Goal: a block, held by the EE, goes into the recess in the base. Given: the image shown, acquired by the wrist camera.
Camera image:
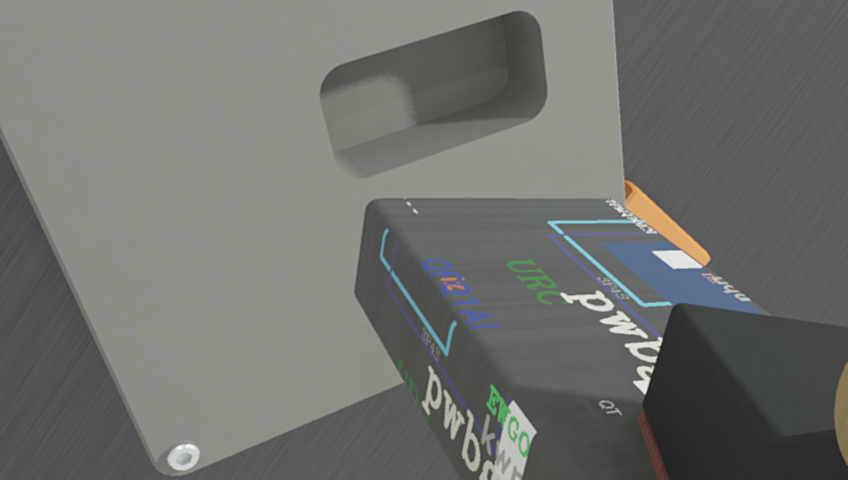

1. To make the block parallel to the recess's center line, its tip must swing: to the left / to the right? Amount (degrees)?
Left, 3°
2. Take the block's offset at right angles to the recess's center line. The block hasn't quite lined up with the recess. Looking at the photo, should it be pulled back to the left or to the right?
It should be pulled back to the right.
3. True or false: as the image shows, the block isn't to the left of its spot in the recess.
False
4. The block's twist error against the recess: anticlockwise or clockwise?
The twist error is clockwise.
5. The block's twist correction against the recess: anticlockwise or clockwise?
The twist correction is anticlockwise.
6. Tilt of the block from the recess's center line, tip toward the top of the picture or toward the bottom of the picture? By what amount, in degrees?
Up, 1°
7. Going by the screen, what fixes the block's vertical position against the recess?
Bring it higher
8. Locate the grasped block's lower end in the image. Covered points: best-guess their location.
[490, 246]
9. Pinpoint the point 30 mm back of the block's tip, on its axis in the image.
[625, 391]
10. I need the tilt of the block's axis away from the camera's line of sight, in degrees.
37°
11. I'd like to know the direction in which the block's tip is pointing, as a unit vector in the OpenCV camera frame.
[-0.35, -0.43, 0.83]
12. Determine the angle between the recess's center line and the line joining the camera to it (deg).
29°
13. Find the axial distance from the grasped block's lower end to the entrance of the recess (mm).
45 mm
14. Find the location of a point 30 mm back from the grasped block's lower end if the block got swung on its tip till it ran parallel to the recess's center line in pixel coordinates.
[638, 382]
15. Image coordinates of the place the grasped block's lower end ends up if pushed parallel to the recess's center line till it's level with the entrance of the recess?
[365, 132]
